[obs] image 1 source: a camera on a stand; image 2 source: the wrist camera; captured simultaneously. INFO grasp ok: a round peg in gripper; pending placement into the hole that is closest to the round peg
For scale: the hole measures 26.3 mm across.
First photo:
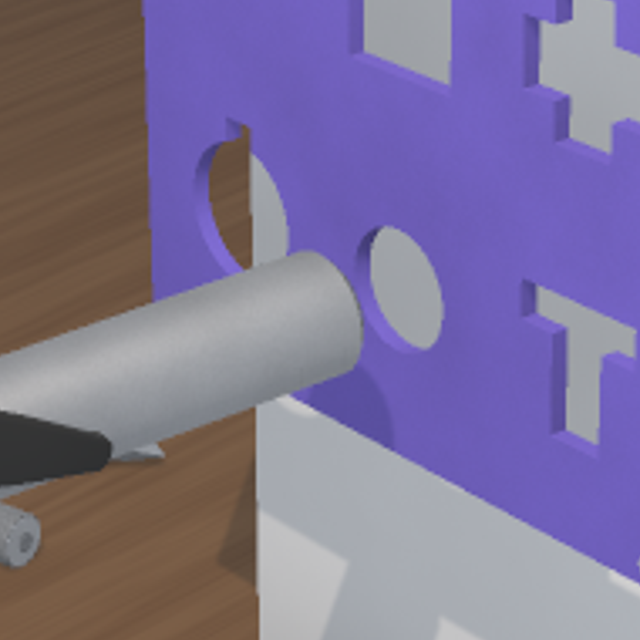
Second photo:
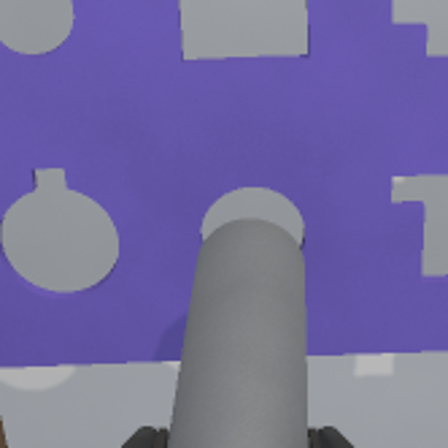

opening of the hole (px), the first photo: (397, 290)
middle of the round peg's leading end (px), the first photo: (330, 309)
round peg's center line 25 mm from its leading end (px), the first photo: (223, 347)
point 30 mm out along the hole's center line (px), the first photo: (276, 333)
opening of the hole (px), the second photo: (253, 235)
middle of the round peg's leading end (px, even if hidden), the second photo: (250, 262)
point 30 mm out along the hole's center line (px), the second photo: (254, 292)
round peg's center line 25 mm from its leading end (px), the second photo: (247, 319)
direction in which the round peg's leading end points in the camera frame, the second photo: [0.04, -0.59, 0.81]
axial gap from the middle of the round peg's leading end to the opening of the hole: 16.2 mm
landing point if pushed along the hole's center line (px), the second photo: (250, 233)
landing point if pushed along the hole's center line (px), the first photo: (395, 286)
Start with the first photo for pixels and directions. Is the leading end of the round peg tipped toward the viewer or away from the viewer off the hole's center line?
toward
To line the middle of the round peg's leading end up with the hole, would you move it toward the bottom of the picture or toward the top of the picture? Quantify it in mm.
down, 0.9 mm
